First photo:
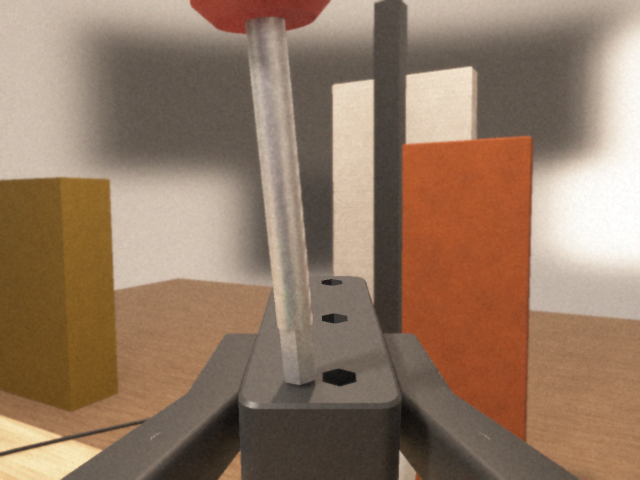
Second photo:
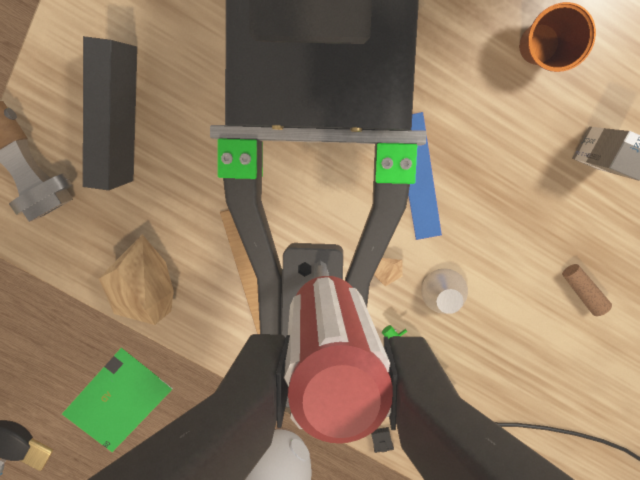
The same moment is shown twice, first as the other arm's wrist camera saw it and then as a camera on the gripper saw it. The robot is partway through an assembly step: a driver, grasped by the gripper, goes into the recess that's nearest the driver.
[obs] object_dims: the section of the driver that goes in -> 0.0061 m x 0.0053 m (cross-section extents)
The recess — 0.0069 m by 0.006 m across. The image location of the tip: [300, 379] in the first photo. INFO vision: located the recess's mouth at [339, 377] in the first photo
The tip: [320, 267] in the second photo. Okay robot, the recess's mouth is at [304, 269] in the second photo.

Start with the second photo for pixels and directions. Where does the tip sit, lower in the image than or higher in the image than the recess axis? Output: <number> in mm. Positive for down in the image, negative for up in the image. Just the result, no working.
-1.1

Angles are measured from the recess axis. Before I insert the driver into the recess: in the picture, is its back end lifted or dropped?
Dropped

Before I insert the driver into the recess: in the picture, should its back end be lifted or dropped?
Lifted

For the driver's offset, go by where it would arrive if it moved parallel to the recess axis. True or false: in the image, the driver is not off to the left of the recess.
True

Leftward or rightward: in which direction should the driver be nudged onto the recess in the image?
Leftward

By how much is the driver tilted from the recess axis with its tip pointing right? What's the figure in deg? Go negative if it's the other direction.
-5

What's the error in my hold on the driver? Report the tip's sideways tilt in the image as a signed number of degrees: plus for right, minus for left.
-5°
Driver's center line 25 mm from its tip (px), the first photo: [286, 237]
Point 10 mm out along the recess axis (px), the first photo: [339, 323]
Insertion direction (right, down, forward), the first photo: [0.00, 0.98, 0.21]
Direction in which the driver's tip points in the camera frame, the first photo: [0.09, 0.98, 0.18]
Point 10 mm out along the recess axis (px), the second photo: [302, 273]
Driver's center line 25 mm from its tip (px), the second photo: [322, 280]
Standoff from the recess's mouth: 0.3 mm
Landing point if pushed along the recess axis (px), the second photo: [320, 267]
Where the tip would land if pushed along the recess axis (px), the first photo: [300, 380]

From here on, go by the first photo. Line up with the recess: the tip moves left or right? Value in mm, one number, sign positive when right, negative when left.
+6.8

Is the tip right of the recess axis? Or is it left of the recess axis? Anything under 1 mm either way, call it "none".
Left
